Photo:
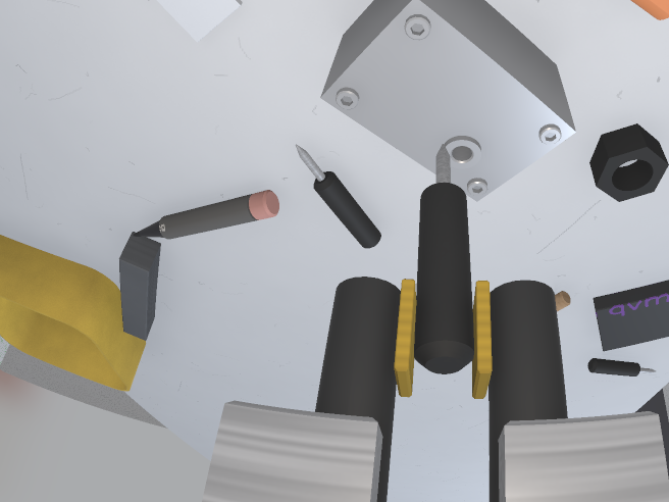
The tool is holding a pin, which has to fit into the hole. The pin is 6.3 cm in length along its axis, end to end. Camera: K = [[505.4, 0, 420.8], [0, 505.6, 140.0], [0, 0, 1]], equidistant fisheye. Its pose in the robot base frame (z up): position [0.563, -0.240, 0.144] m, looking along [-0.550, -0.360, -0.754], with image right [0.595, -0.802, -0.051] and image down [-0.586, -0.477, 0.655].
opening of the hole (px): (461, 154)
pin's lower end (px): (442, 144)
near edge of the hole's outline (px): (462, 147)
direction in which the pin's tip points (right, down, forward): [0.03, -0.59, 0.81]
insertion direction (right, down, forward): [0.05, -0.66, 0.75]
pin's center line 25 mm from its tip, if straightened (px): (440, 218)
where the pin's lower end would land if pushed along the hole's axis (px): (443, 123)

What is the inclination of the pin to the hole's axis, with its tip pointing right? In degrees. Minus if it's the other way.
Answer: -2

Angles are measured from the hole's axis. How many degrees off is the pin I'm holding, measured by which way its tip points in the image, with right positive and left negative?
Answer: -2°

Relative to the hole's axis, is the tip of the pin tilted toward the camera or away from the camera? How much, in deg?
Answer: 5° away

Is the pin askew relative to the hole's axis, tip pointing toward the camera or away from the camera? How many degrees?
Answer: 5° away

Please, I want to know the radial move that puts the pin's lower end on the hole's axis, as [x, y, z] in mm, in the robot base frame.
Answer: [-5.7, -11.2, 0.0]

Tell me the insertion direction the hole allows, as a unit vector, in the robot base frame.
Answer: [0.00, 0.00, -1.00]

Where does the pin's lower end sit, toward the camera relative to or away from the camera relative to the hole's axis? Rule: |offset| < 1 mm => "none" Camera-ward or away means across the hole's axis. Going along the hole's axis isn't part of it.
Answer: toward

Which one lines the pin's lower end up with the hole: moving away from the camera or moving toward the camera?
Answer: away

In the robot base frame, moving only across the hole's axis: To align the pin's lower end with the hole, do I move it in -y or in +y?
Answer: -y

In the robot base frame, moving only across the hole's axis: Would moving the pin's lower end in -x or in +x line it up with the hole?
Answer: -x
